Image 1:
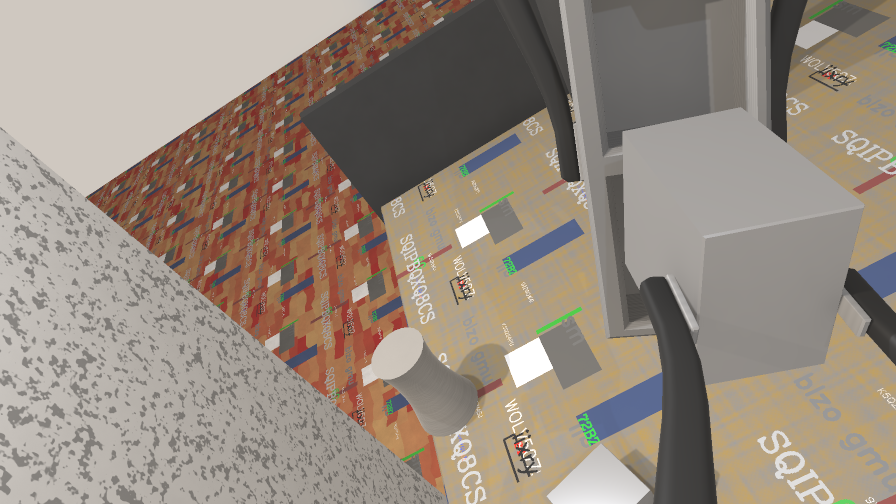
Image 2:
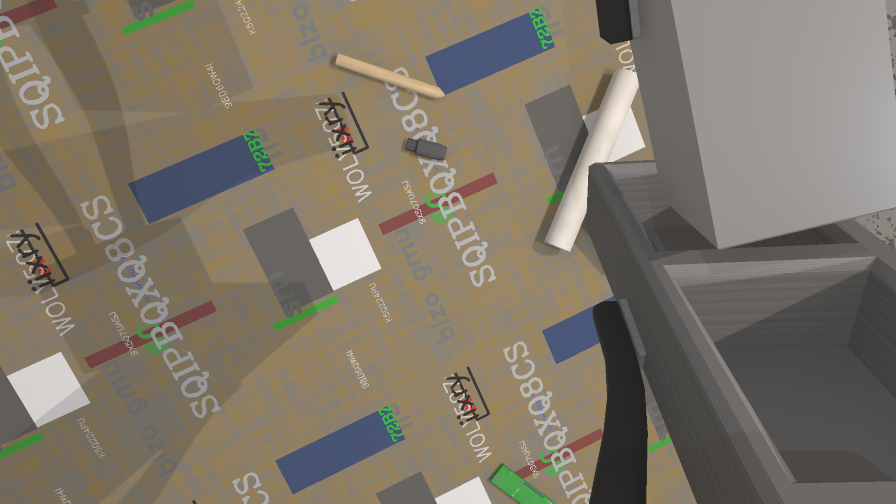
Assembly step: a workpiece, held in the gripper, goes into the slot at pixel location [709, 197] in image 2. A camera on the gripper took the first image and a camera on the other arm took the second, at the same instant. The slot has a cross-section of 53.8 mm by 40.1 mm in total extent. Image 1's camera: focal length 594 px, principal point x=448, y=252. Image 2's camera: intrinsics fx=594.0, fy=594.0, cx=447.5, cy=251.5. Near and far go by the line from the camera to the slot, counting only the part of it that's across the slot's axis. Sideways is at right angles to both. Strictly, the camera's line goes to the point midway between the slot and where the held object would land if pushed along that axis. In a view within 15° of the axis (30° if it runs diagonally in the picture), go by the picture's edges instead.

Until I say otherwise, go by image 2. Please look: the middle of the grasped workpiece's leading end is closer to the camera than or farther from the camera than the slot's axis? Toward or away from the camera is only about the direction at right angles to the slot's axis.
closer
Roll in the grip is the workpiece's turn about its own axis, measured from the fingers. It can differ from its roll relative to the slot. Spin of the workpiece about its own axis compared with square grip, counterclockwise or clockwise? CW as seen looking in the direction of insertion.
counterclockwise
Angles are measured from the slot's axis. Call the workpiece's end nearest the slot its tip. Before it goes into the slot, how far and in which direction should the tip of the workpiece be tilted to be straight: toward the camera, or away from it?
6° away from the camera
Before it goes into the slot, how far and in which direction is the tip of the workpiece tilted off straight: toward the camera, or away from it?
6° toward the camera
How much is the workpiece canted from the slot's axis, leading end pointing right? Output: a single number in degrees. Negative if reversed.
17
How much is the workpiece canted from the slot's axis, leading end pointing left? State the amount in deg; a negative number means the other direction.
-17
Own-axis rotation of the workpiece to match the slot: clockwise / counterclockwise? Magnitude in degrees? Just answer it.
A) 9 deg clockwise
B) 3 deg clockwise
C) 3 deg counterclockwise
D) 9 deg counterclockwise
C
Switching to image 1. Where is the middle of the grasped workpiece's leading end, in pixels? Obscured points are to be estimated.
x=677, y=190
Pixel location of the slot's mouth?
x=685, y=250
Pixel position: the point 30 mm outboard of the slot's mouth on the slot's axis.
x=700, y=296
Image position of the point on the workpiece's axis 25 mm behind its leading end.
x=714, y=236
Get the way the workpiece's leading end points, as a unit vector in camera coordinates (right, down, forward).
[-0.07, -0.57, 0.82]
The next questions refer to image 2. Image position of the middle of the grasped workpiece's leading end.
x=761, y=203
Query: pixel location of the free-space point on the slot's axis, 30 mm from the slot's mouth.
x=726, y=82
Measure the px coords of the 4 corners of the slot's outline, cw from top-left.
x=611, y=166, x=746, y=159, x=845, y=239, x=661, y=247
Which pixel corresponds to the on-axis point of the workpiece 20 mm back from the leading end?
x=747, y=115
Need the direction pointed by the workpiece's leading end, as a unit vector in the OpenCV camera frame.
[0.29, 0.93, 0.24]
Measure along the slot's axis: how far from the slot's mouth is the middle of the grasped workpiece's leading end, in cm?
0.84 cm
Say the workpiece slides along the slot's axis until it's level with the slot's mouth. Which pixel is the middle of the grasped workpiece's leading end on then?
x=755, y=237
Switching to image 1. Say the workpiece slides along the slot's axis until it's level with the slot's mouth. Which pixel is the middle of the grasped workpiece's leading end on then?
x=674, y=181
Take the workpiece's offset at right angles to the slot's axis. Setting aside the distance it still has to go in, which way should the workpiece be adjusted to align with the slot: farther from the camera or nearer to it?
Farther
